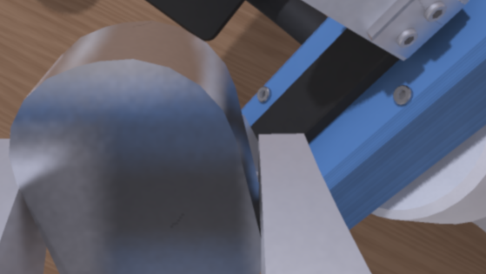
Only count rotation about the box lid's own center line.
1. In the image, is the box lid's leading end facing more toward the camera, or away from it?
Away
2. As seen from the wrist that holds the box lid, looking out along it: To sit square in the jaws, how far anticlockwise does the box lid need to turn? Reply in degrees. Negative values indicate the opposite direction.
-12
